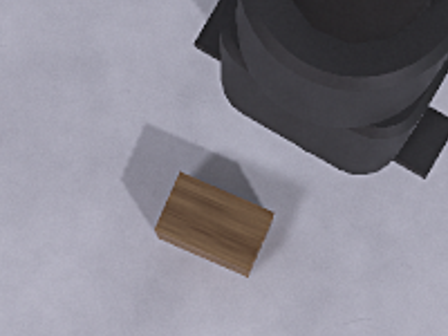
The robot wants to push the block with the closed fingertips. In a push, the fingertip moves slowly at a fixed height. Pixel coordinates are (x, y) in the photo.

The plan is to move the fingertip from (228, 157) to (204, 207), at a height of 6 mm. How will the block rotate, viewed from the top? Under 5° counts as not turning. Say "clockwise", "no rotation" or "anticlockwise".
anticlockwise

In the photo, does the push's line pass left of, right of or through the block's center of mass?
Left of it

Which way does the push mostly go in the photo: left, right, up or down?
down
